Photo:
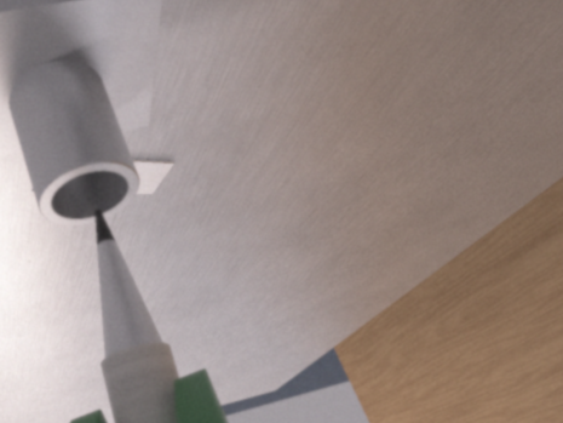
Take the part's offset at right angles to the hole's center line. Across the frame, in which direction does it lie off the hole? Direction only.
right

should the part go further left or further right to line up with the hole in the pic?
further left

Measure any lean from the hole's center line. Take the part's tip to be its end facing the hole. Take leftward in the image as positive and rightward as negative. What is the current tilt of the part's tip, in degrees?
-3.6°

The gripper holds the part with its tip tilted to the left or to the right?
The tip is tilted to the right.

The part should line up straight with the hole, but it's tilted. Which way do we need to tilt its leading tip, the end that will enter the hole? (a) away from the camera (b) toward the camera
a
